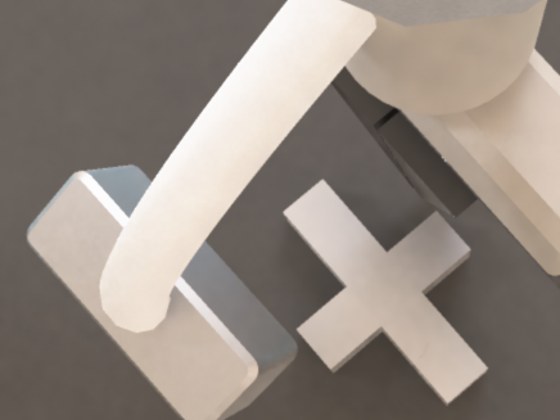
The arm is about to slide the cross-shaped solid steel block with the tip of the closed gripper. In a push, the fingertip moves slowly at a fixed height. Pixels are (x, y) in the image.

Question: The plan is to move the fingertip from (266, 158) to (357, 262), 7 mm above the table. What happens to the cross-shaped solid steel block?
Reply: It slides along with almost no turn.
